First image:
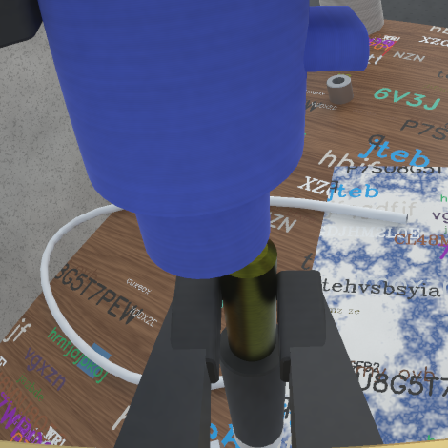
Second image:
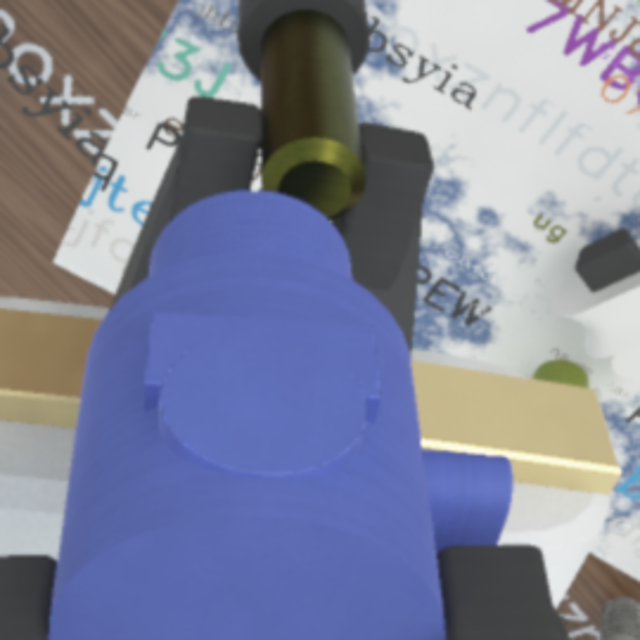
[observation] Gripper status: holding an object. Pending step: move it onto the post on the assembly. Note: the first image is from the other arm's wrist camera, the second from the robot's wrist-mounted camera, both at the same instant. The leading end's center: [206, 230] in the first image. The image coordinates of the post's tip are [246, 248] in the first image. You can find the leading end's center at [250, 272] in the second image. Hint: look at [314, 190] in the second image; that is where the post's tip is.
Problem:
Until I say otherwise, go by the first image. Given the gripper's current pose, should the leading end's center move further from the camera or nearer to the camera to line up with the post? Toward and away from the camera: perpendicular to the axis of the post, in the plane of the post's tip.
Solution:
further

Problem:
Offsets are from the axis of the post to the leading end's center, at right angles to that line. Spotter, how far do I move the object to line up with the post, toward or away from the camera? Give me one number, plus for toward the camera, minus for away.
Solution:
-4.5 mm

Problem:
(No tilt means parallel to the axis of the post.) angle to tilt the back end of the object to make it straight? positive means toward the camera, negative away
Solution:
+2°

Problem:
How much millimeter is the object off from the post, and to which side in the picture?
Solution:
7.2 mm to the left

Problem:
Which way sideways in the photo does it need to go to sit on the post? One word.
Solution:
right
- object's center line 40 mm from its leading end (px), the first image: [177, 14]
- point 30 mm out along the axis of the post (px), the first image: [239, 124]
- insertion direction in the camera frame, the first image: [-0.01, 0.60, 0.80]
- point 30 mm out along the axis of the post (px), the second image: [325, 359]
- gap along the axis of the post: 11.0 mm
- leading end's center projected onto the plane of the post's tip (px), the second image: [250, 217]
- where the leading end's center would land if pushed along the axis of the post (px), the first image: [212, 268]
